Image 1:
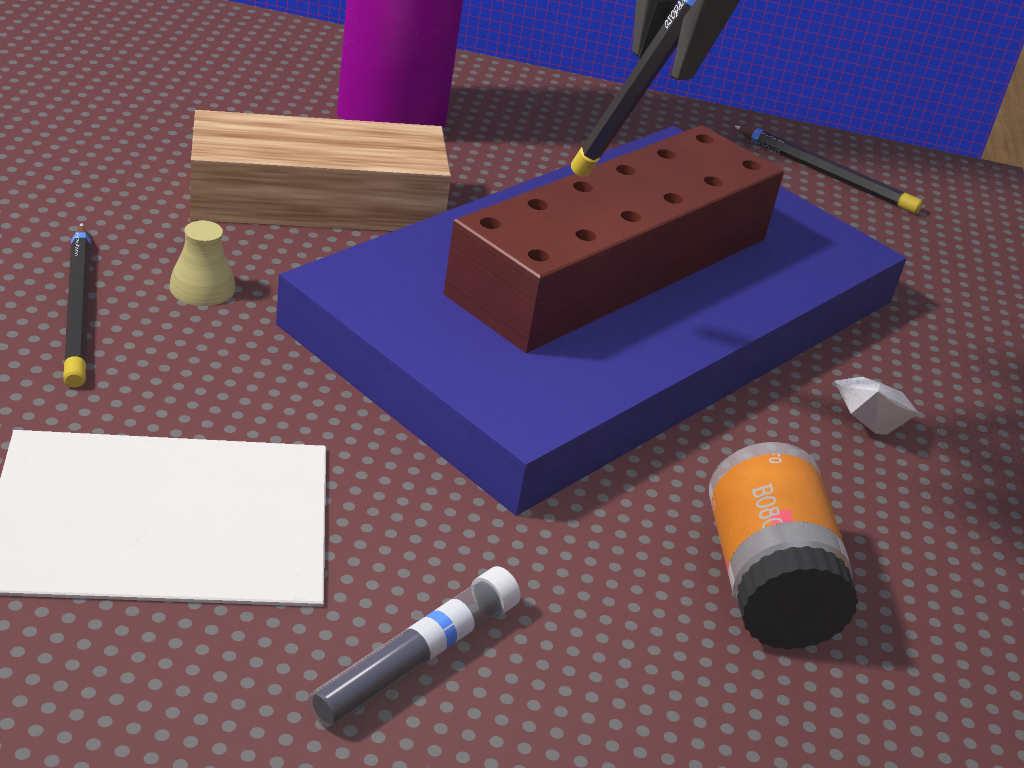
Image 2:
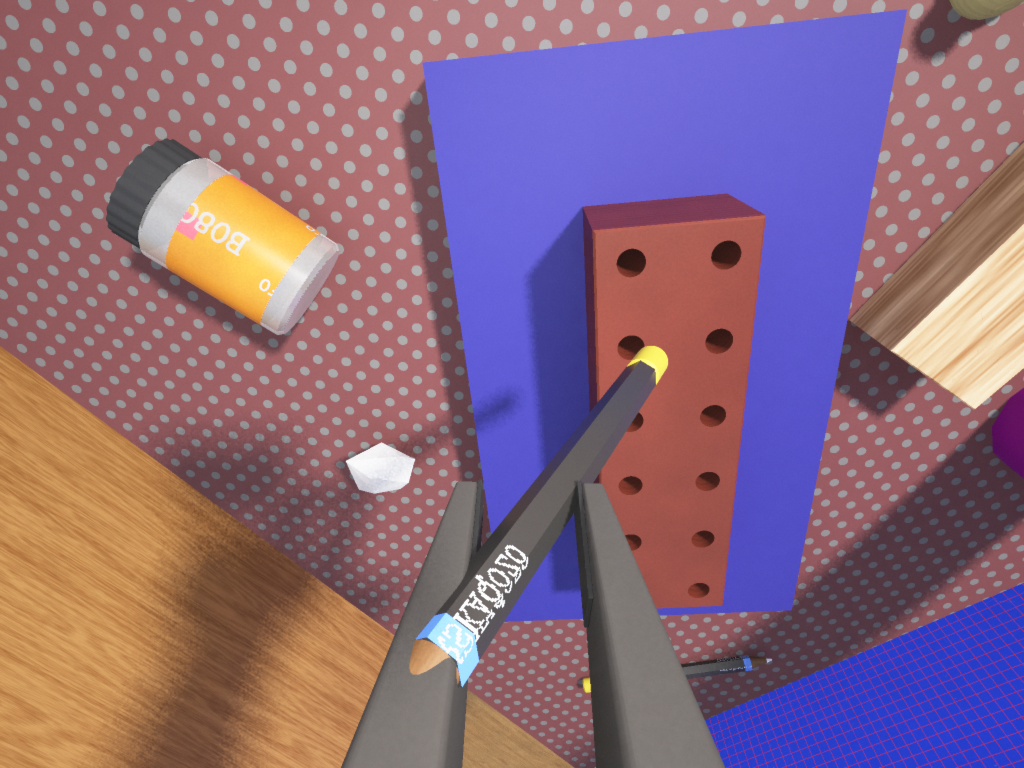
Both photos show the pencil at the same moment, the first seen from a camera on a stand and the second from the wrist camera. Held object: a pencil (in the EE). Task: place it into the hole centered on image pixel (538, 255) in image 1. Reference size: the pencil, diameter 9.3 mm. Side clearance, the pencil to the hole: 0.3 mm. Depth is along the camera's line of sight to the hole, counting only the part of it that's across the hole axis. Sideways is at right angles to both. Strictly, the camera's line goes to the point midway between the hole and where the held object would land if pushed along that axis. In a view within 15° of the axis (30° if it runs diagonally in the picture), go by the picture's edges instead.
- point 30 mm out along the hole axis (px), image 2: (647, 292)

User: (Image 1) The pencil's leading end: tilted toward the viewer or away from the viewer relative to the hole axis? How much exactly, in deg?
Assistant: 20° away
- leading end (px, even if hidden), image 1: (579, 169)
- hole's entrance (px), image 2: (631, 263)
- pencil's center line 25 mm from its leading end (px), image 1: (603, 134)
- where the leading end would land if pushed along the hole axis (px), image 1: (565, 243)
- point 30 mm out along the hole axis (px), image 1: (549, 197)
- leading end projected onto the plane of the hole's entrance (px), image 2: (631, 312)
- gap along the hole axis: 38.6 mm
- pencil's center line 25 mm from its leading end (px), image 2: (628, 393)

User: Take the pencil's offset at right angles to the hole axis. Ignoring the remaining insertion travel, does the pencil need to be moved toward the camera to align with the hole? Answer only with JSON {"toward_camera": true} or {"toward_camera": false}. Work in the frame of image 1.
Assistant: {"toward_camera": true}

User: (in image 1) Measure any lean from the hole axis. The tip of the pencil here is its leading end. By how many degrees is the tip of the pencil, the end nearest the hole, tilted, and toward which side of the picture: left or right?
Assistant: 16° to the left

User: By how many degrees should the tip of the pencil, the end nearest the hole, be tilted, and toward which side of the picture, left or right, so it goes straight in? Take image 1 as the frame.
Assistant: 16° to the right
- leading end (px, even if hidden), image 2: (652, 359)
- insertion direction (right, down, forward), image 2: [0.03, -0.47, 0.88]
